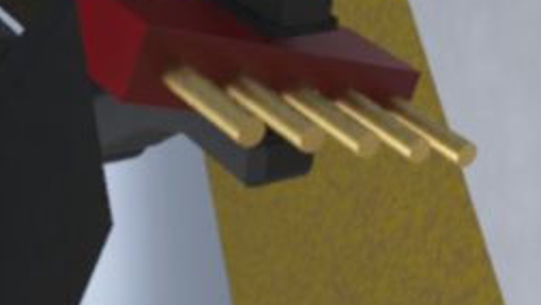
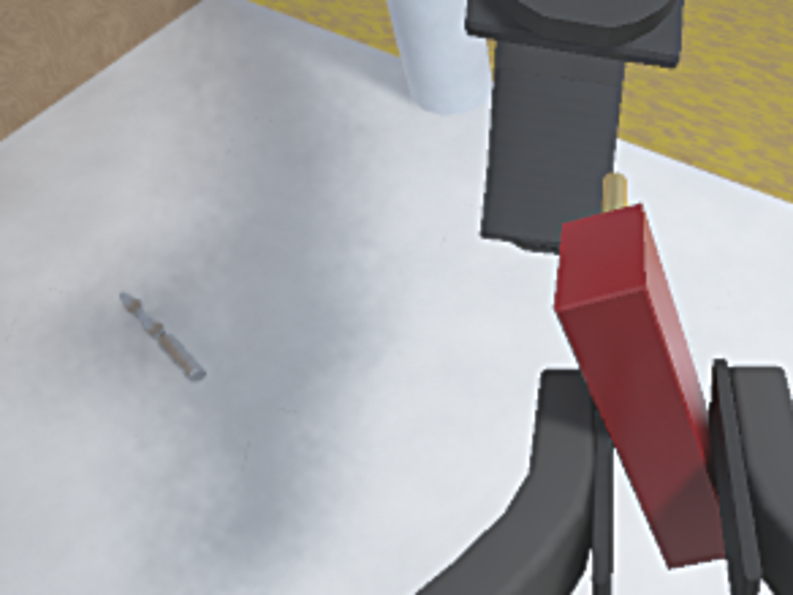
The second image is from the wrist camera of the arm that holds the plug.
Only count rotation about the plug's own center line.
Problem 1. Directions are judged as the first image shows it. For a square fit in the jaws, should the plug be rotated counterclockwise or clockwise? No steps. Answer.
counterclockwise

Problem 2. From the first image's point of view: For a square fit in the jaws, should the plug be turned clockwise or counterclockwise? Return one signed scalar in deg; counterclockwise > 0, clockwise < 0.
16

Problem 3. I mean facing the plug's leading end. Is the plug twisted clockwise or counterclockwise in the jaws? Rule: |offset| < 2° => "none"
clockwise
